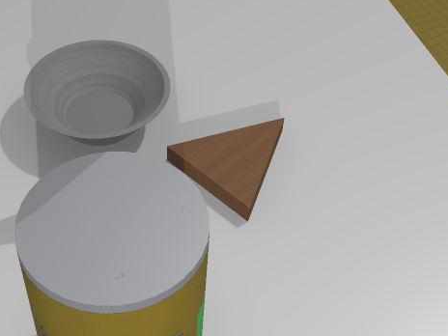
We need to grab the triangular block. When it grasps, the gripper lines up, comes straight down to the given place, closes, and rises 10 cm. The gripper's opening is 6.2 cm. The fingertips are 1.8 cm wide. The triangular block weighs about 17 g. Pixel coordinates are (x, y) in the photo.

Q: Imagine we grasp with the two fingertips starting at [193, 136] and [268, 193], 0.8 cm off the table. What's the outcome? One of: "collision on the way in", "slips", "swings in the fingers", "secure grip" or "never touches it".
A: secure grip
